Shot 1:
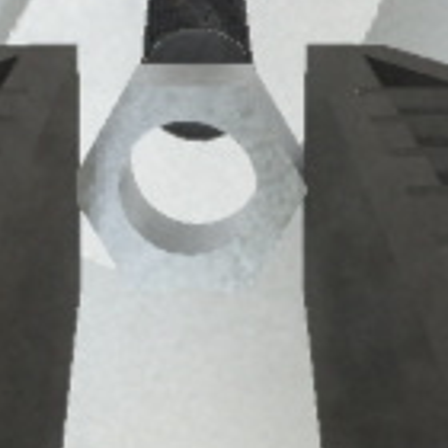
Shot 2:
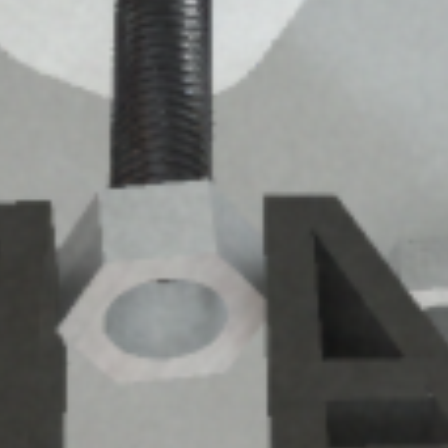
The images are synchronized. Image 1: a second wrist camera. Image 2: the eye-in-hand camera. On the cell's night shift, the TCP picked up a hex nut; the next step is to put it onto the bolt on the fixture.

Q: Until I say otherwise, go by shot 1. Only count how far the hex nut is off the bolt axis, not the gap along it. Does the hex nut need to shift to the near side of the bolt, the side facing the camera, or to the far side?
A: near
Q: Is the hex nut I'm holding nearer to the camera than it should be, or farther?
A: It's farther than it should be.
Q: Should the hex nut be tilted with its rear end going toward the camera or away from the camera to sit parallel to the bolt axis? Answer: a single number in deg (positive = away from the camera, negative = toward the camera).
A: +1.9
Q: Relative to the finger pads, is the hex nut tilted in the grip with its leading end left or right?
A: Right
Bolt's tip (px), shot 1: (197, 86)
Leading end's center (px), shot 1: (196, 160)
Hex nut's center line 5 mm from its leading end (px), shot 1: (189, 180)
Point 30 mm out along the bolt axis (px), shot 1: (199, 235)
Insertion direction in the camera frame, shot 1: [0.00, -0.15, 0.99]
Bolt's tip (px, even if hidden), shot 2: (160, 255)
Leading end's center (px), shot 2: (158, 243)
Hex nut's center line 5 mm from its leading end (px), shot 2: (163, 299)
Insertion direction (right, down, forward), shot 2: [-0.01, -0.66, 0.75]
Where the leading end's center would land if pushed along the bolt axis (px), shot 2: (158, 215)
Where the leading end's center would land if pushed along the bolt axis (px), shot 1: (196, 148)
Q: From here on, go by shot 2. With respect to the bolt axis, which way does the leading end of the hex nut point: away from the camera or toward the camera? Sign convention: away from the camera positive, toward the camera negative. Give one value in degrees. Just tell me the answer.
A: -1.5
